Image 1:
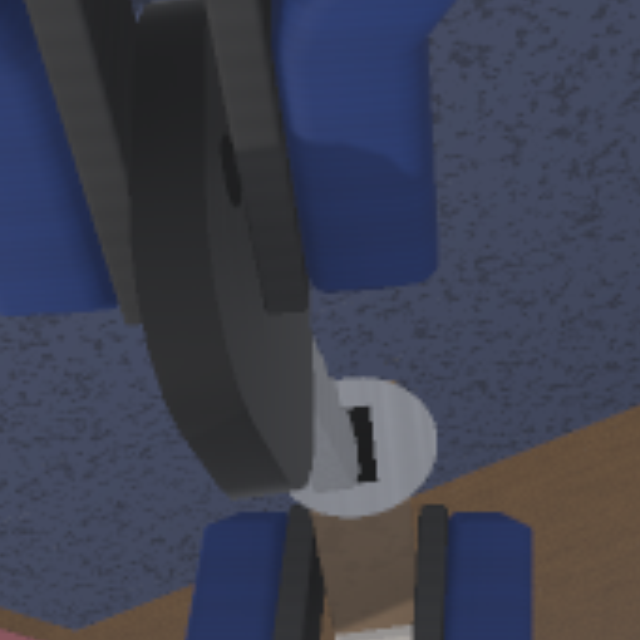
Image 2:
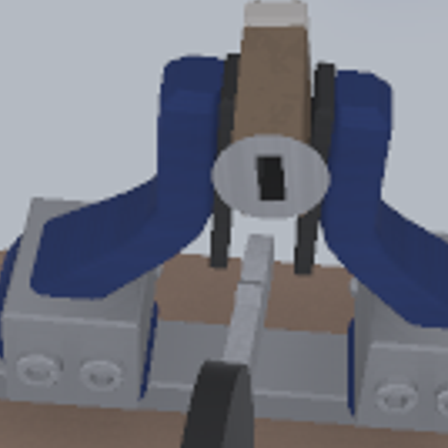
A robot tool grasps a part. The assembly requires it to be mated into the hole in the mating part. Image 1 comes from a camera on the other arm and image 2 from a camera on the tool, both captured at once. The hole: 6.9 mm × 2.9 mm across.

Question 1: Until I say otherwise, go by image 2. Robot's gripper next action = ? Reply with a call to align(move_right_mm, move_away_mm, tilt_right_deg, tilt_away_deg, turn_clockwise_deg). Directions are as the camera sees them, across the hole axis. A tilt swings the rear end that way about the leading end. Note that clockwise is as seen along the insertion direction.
align(0.5, -4.7, 6, -10, -2)
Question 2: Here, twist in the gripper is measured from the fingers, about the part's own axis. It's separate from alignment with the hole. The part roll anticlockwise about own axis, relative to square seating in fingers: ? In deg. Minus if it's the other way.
1
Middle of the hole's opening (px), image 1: [355, 445]
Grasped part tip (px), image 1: [340, 463]
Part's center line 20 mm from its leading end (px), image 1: [277, 337]
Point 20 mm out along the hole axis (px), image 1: [332, 280]
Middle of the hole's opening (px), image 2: [270, 178]
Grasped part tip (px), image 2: [262, 239]
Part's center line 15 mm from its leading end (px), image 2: [239, 360]
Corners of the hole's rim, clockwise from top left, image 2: [254, 155], [282, 154], [286, 200], [260, 201]
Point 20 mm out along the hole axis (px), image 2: [262, 319]
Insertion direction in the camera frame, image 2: [0.00, -0.71, 0.70]
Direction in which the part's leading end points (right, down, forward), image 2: [0.11, -0.81, 0.57]
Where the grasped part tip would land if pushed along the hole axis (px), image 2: [264, 208]
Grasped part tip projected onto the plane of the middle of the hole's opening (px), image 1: [345, 498]
